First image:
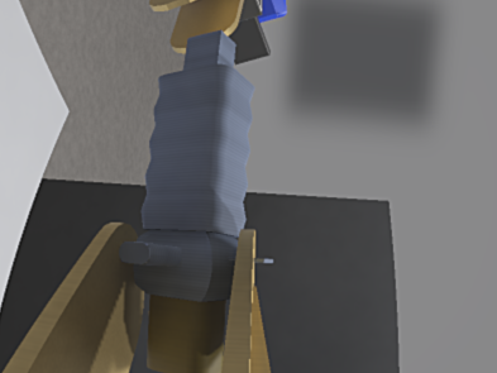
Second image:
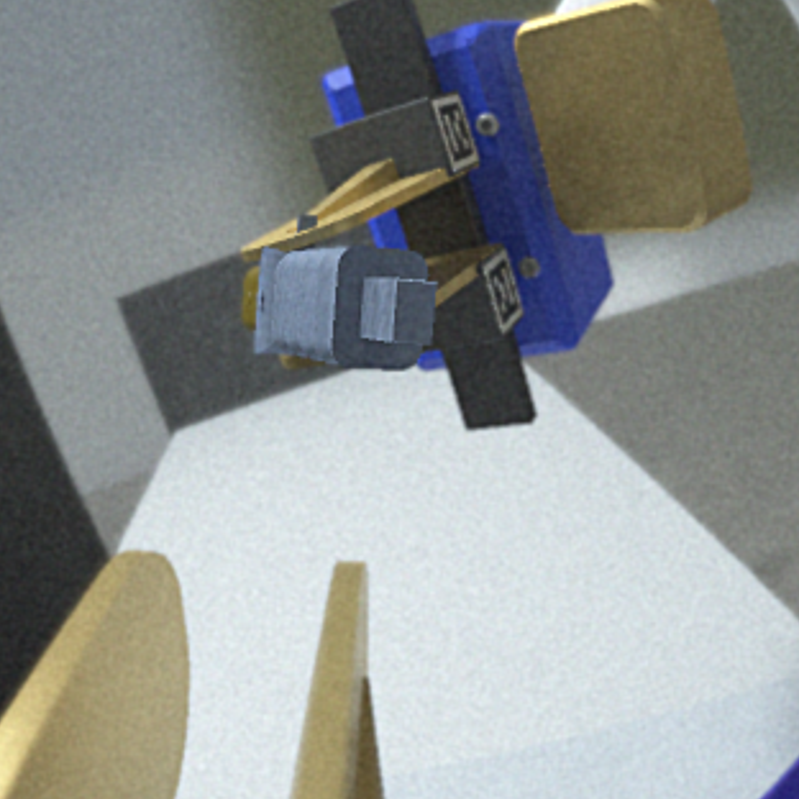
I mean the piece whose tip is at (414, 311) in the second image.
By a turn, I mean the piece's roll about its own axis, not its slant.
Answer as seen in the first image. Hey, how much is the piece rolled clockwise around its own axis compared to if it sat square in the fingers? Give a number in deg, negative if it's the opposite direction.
-25.5

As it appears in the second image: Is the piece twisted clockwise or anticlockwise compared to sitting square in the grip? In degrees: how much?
25.5° clockwise

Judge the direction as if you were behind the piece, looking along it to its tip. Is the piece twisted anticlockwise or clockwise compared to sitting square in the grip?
Anticlockwise

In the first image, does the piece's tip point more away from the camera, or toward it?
Away

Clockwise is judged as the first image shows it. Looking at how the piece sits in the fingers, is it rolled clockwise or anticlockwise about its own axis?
Anticlockwise
